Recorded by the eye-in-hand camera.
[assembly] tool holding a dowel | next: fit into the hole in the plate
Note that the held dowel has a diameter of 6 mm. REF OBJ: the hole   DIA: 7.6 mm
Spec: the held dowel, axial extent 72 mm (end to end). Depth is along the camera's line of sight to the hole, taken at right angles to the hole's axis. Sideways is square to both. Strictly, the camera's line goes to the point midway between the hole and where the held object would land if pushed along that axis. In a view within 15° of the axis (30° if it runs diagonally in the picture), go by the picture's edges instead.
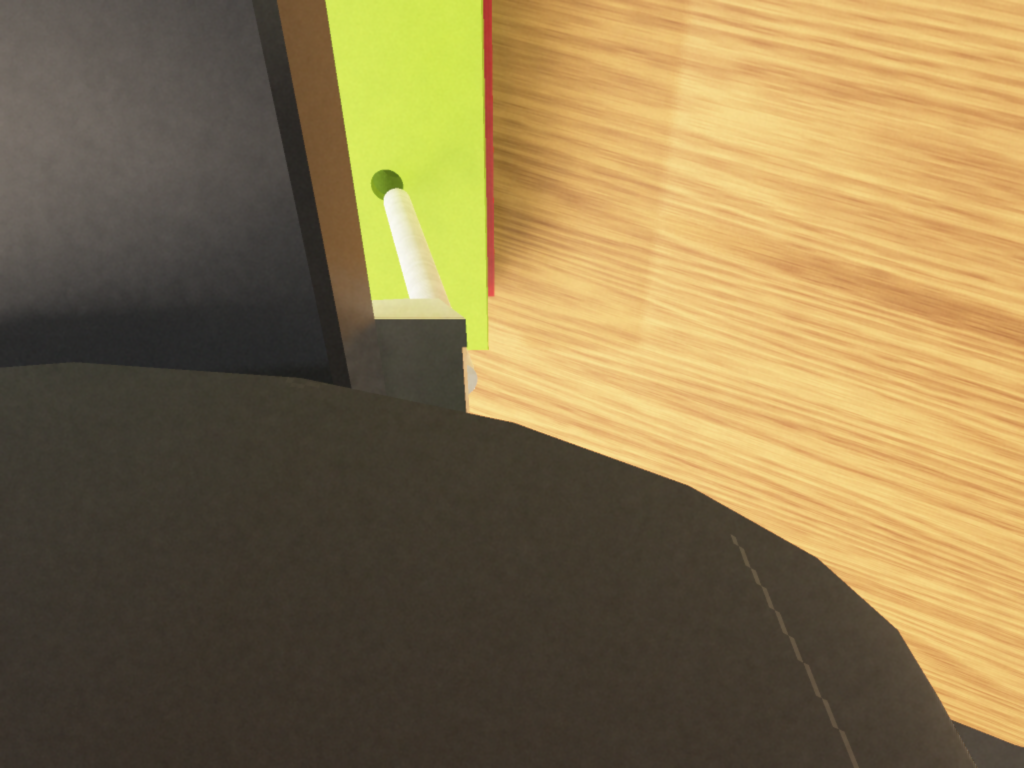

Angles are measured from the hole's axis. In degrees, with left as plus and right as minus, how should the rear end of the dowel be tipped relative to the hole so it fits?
+11°
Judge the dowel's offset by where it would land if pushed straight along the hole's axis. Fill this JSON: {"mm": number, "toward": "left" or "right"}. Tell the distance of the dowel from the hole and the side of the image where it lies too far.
{"mm": 3.2, "toward": "right"}
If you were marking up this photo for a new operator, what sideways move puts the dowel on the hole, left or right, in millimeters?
Left, 3.2 mm
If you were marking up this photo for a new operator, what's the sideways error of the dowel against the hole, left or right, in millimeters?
Right, 3.2 mm
